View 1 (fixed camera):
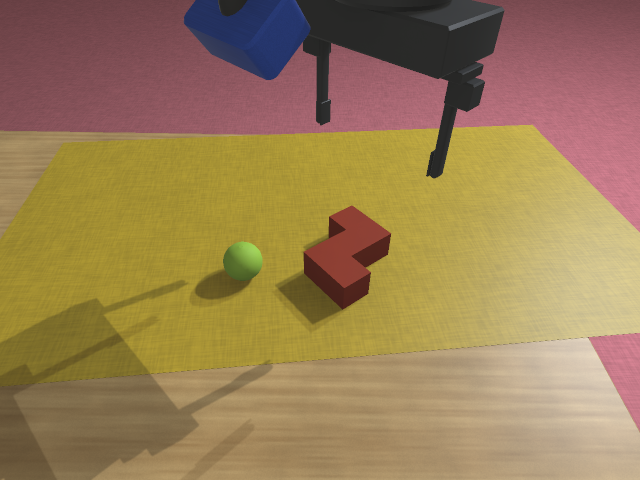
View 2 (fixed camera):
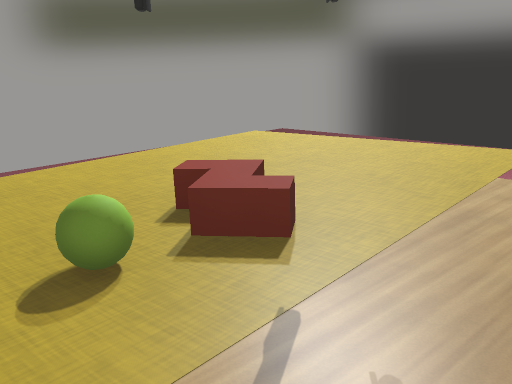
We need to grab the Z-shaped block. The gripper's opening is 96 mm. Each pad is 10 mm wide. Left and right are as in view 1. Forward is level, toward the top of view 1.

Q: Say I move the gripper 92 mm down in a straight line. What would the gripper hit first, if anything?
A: Nothing
